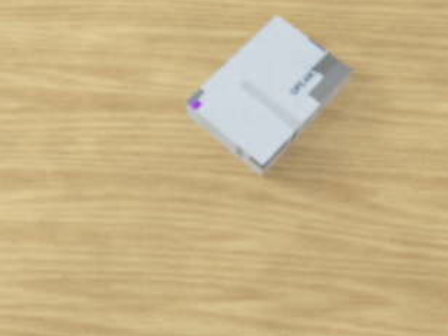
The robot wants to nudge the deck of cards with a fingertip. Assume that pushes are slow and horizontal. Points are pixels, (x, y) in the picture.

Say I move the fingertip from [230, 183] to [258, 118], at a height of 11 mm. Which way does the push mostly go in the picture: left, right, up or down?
up

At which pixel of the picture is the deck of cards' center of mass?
[269, 92]

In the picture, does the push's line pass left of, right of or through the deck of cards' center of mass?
Through it

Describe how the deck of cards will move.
It slides along with almost no turn.
